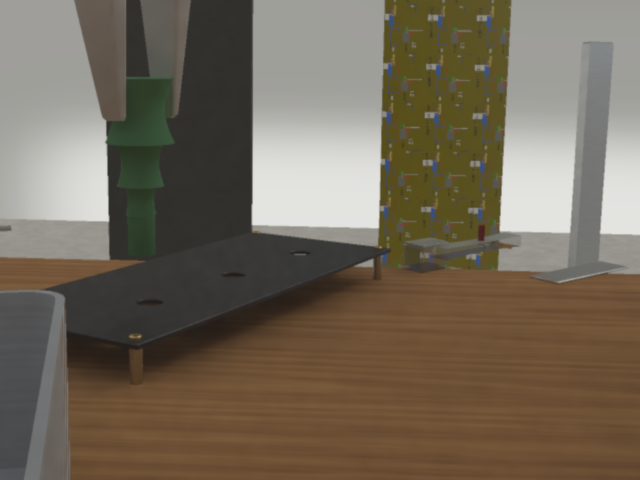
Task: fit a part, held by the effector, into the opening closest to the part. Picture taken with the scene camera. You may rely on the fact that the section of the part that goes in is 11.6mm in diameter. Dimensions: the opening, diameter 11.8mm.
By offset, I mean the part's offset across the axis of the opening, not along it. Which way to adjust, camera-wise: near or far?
Near.
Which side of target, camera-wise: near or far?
Far.
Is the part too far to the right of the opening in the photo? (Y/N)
N
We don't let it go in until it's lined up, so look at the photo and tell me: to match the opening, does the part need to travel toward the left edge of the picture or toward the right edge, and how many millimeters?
Toward the right edge, 3.1 mm
